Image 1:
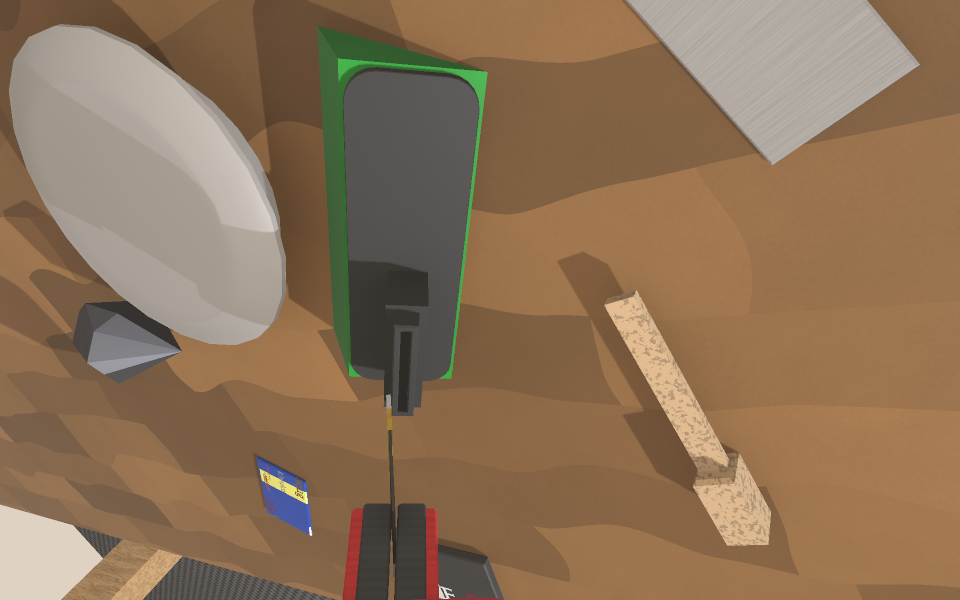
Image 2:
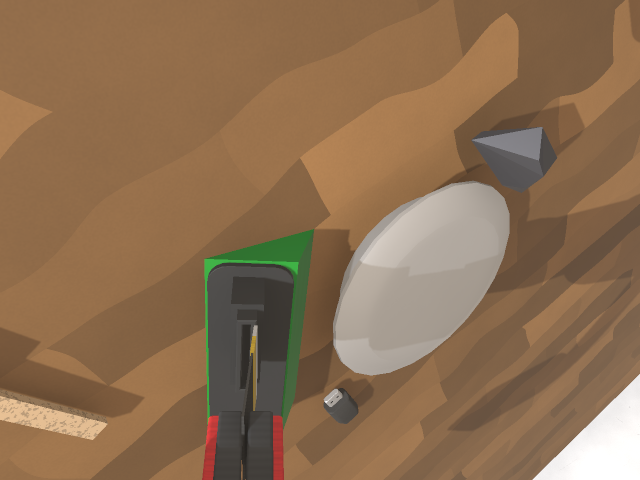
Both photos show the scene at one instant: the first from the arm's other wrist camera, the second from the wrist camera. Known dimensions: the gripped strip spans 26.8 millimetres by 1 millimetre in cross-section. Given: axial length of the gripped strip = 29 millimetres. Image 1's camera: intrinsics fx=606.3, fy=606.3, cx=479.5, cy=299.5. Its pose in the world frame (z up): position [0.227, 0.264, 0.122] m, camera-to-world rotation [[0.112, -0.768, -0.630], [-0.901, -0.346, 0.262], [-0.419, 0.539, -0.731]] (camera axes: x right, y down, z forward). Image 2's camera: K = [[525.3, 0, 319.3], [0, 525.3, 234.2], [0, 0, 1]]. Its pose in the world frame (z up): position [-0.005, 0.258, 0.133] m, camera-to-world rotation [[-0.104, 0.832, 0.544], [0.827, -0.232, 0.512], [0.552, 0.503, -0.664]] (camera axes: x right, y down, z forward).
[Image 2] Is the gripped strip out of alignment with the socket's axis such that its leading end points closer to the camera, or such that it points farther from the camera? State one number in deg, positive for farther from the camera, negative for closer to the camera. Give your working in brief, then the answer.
Leading end at (255, 360)
20 mm back along its center line: (247, 419)
If it were straight, that would be at (254, 420)
The difference has a component of 0.0 px farther from the camera
At about 2.54 px/mm, that's 0.0 / 2.54 = 0.0 mm
Its rear end leans asin(0.0 / 20) = 0° that way
So: 0
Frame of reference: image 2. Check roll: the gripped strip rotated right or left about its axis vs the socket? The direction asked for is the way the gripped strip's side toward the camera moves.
left
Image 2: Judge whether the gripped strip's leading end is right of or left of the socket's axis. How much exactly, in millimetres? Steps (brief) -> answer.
Leading end at (255, 360), socket at (245, 359)
Gap along the axis ≈ 9.6 mm
Pushed straight in, it lands at (256, 336)
Its miss has a component of 9.9 px right
Scale that way ≈ 3.32 px/mm
Offset = 9.9 / 3.32 = 3.0 mm
So: right, 3.0 mm
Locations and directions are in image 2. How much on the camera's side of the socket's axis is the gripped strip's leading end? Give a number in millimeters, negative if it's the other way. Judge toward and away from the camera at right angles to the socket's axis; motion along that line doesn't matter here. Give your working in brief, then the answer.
Image 2: leading end at (255, 360), socket at (245, 359)
Image 1: leading end at (389, 432), socket at (403, 374)
Let g be the gap along the axis, d the offset away from image 2's camera, and s the offset to the right in image 2
s ≈ 3.0 mm
In image 2 it looks 0.3 mm out along the axis: 0.73 g + 0.68 d - 0.01 s = 0.3
In image 1 it looks 13.7 mm out along the axis: 0.73 g - 0.69 d = 13.7
Solving: g = 9.5 mm, d = -9.8 mm
So: +9.8
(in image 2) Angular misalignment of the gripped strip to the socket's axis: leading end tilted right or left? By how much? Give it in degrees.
right, 5°
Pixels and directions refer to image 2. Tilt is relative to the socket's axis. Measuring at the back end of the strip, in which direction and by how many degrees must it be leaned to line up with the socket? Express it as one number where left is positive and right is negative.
-5°
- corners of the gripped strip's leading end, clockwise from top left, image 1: (386, 395), (390, 395), (392, 464), (388, 464)
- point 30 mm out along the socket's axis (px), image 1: (400, 482)
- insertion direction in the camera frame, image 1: [-0.07, -0.64, 0.77]
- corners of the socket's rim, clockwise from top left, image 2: (242, 325), (250, 325), (248, 389), (240, 389)
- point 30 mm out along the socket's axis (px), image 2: (241, 445)
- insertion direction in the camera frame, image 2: [-0.08, -0.55, 0.83]
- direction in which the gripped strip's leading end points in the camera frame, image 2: [0.00, -0.55, 0.84]
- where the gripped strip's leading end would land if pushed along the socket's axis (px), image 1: (391, 401)
